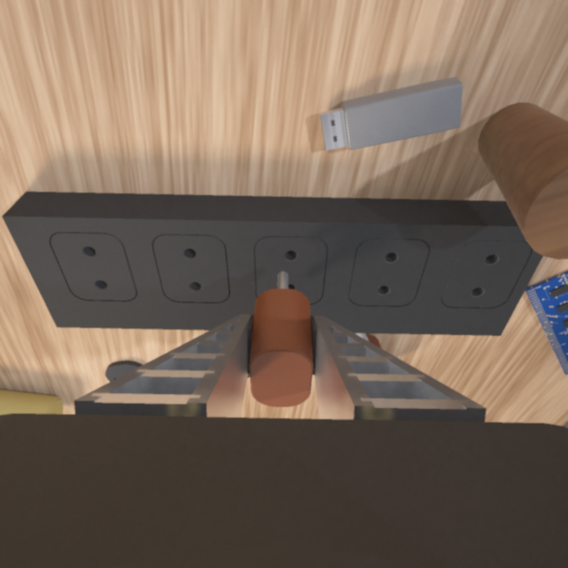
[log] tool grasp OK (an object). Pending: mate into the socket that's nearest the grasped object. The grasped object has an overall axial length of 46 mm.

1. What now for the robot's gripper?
Shift the object 3.2 mm right and 1.0 mm towards the camera. Then push it straight in.

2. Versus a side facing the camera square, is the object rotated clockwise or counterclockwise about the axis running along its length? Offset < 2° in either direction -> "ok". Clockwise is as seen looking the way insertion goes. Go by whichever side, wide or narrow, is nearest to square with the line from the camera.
ok
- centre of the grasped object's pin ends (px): (282, 291)
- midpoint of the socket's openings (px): (290, 272)
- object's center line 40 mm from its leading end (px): (281, 366)
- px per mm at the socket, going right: 2.2
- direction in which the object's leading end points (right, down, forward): [0.01, -0.66, 0.76]
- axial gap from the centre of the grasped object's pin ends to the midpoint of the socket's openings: 11.5 mm
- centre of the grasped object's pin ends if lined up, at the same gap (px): (290, 290)
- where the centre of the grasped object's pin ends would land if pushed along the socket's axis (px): (283, 274)
